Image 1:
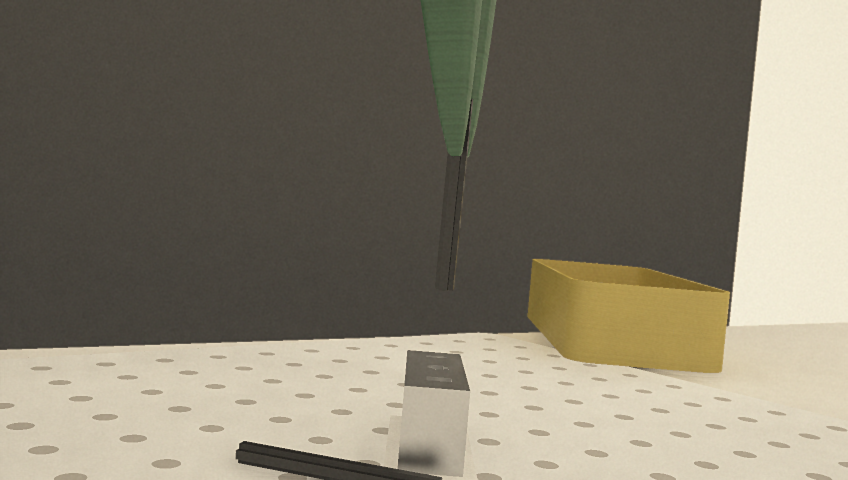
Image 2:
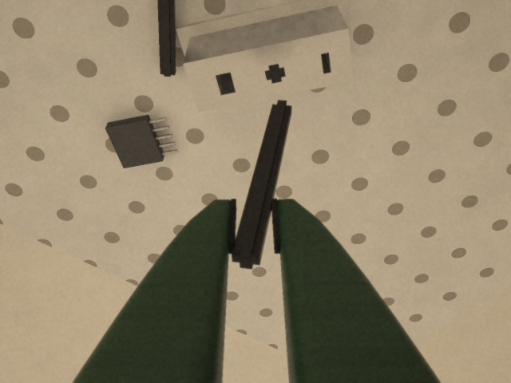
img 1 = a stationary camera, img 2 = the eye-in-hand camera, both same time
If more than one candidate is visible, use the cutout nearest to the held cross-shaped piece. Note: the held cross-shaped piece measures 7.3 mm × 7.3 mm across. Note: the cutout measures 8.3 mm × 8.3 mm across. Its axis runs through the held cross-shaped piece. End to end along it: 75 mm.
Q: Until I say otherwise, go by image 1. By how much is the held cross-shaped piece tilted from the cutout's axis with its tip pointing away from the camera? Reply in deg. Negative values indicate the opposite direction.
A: 11

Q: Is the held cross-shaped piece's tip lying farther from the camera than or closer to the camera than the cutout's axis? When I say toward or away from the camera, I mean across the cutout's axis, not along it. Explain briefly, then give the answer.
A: Image 1: tip at [444, 289], cutout at [437, 367]
Image 2: tip at [282, 108], cutout at [275, 73]
Let g be the gap along the axis, d the offset away from image 1's camera, and s the offset to the right in image 1
s ≈ 0.0 mm
In image 1 it looks 30.9 mm out along the axis: 0.98 g + 0.2 d = 30.9
In image 2 it looks 1.0 mm across the axis (right is positive): 1.0 d + 0.03 s = 1.0
Solving: g = 31.3 mm, d = 1.0 mm
Answer: farther

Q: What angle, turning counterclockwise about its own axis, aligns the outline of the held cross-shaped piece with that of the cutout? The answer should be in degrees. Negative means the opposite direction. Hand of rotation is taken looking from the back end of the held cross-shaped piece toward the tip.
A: 12

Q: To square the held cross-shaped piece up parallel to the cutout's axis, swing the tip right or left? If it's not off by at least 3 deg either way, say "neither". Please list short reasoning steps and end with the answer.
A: Tip at [444, 289]
50 mm back along its center line: [456, 164]
If it were straight, that would be at [454, 163]
The difference has a component of 1.7 px right
At about 2.57 px/mm, that's 1.7 / 2.57 = 0.7 mm
Its back end leans asin(0.7 / 50) = 1° that way, so its tip points left
Answer: neither
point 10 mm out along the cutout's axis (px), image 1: [439, 342]
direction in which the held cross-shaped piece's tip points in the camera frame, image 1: [-0.09, 0.97, 0.23]
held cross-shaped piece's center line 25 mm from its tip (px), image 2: [272, 146]
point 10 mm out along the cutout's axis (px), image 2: [276, 84]
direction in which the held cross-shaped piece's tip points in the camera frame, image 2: [0.17, -0.64, 0.75]
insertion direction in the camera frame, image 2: [-0.02, -0.61, 0.79]
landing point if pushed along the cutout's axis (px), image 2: [277, 73]
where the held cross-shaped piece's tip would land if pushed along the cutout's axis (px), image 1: [437, 366]

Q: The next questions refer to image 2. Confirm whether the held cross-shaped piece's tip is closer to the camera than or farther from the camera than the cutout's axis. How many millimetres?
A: 0.0 mm

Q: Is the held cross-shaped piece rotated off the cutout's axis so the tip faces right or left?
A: right

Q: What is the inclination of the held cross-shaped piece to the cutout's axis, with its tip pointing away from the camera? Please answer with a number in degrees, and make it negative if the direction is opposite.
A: -1

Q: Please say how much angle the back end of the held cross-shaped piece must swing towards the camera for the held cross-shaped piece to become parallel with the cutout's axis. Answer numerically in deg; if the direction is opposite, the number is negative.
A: 1
